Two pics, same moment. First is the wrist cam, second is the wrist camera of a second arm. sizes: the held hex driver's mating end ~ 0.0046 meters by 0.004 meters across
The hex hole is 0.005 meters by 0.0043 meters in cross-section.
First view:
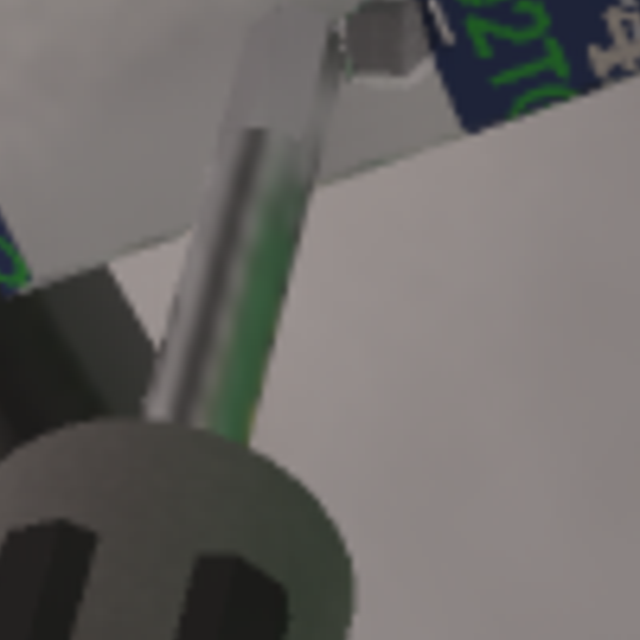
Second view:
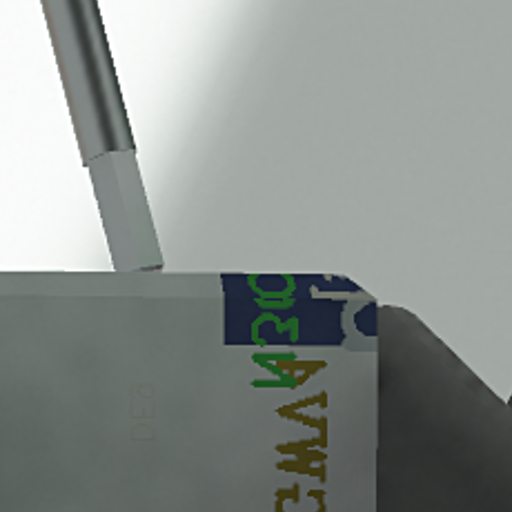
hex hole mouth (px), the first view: (392, 40)
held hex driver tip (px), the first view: (297, 39)
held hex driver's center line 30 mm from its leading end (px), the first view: (187, 459)
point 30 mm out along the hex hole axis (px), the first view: (487, 458)
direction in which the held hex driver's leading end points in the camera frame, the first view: [0.22, -0.59, 0.77]
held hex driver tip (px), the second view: (140, 276)
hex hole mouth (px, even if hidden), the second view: (191, 281)
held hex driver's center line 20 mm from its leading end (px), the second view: (79, 42)
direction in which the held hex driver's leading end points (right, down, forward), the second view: [0.24, 0.97, -0.09]
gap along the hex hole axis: 0.6 mm
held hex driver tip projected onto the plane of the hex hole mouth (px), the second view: (140, 283)
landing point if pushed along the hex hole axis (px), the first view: (296, 31)
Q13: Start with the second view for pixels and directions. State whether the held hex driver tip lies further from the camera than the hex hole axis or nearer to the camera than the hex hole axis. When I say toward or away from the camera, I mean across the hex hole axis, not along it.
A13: further
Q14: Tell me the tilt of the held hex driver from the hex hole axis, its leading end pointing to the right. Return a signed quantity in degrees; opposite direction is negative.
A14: 15
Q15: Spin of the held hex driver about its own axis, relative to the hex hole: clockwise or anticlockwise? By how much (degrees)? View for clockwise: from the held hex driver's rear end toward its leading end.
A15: clockwise, 4°
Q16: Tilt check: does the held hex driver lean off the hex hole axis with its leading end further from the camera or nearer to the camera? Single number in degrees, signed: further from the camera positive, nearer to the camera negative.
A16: -3
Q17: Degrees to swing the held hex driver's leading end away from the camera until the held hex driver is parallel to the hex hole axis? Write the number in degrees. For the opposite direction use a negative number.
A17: 3
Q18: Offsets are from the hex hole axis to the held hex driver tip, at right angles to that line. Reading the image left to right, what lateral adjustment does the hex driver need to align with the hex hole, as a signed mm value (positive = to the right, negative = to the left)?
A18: +4.1 mm
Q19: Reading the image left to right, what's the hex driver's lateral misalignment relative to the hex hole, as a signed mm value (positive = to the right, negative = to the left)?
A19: -4.1 mm
